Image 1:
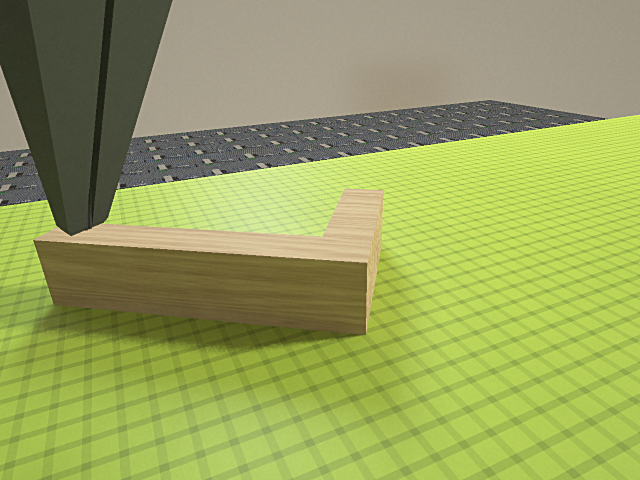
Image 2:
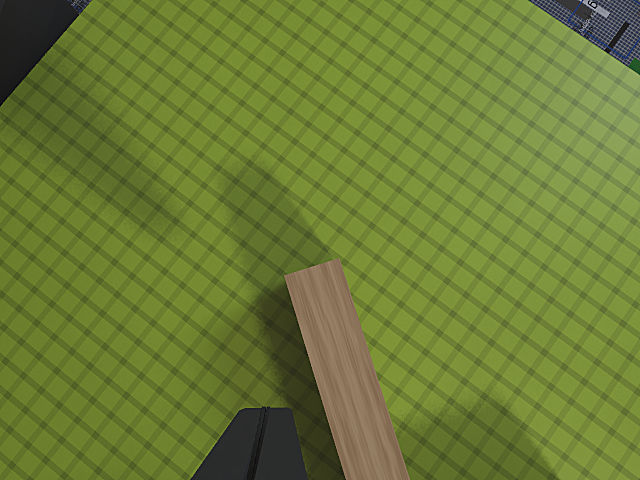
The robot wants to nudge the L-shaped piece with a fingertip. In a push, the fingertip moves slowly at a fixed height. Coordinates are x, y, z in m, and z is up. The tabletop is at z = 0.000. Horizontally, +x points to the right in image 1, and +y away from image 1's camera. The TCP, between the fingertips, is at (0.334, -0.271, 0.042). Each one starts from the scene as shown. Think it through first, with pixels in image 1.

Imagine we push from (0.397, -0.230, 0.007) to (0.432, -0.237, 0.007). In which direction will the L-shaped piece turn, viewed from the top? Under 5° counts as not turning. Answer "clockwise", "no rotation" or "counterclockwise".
Center of mass: (255, 262)
Path: (292, 260) to (374, 265)
Looking along the push, its line passes 0.018 m left of the center of mass.
Pushing on the left turns it clockwise.
Answer: clockwise

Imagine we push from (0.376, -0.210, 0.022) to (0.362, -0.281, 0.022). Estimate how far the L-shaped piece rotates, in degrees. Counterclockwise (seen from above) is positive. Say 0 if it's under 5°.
Center of mass: (255, 262)
Path: (247, 212) to (171, 294)
Looking along the push, its line passes 0.014 m right of the center of mass.
Pushing on the right turns it counterclockwise.
Answer: 29

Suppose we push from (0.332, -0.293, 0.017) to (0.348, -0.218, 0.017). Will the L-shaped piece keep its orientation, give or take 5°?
Center of mass: (255, 262)
Path: (61, 332) to (183, 231)
Looking along the push, its line passes 0.040 m left of the center of mass.
Pushing on the left turns it clockwise.
Answer: No
